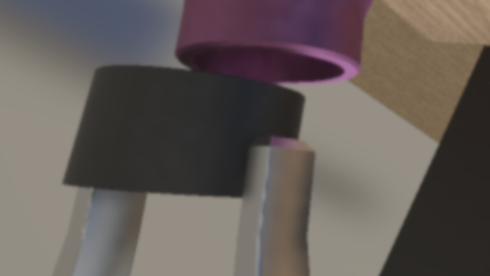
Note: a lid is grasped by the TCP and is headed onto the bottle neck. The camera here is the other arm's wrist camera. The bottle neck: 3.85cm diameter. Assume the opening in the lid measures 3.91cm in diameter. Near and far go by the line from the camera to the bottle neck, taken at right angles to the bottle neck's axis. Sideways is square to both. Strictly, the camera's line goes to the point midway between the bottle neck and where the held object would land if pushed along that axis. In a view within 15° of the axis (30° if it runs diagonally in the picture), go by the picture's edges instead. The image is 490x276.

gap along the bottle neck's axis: 3.8 mm
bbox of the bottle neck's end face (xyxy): [178, 45, 356, 84]
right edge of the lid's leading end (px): [305, 97]
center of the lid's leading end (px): [207, 85]
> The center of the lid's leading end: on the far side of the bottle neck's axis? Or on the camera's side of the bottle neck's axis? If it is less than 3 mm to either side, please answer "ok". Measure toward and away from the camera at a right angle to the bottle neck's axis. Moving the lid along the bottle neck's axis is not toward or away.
far side
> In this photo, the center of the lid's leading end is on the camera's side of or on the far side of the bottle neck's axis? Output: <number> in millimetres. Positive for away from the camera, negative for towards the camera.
6.3
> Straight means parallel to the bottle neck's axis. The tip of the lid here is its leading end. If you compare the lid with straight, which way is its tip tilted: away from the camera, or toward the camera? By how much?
Toward the camera, 3 degrees
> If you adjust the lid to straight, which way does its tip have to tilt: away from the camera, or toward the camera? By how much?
Away from the camera, 3 degrees
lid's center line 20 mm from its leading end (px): [185, 180]
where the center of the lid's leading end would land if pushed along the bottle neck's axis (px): [210, 68]
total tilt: 5°
